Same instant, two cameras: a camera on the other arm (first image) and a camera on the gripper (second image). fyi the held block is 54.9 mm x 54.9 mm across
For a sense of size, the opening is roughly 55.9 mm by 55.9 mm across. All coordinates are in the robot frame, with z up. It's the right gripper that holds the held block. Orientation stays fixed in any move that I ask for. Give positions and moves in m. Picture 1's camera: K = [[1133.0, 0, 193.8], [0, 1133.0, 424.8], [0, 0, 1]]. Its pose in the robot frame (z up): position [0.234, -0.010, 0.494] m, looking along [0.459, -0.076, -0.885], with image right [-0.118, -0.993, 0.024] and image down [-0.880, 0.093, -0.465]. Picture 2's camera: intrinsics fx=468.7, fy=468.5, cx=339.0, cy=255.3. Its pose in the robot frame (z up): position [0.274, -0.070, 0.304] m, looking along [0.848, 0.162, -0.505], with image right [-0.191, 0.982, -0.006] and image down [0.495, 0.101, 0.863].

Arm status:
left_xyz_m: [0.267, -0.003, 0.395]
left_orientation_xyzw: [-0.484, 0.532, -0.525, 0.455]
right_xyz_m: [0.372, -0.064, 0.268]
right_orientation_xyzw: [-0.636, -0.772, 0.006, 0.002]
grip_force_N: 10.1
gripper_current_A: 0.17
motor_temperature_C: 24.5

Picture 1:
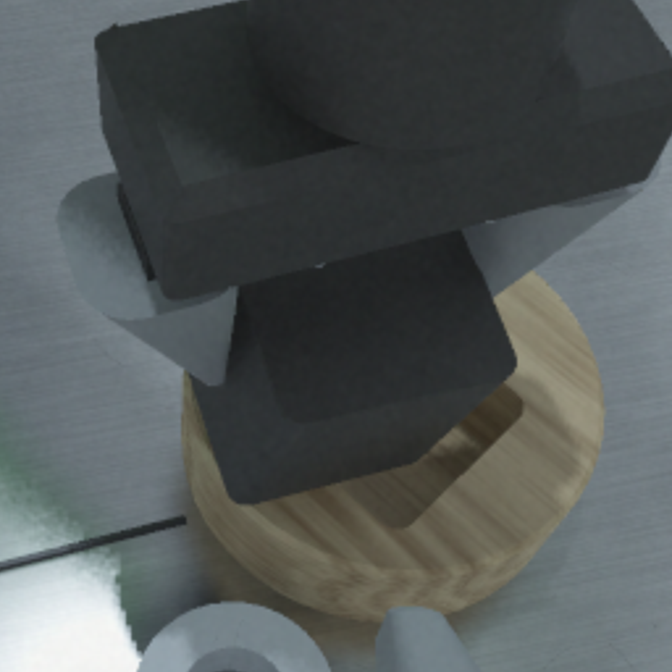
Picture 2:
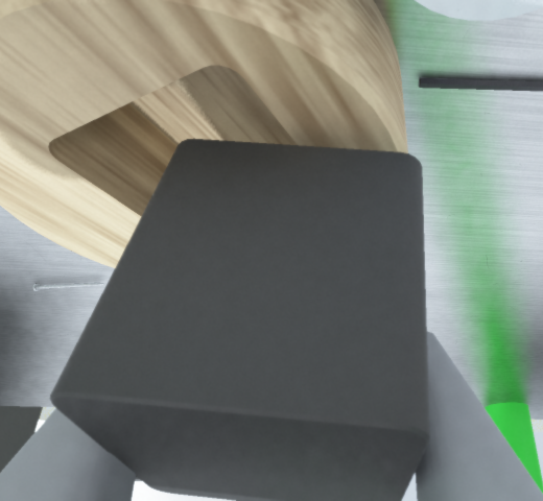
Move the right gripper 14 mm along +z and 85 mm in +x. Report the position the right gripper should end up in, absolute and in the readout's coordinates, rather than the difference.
[0.457, -0.064, 0.282]
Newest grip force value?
10.1 N
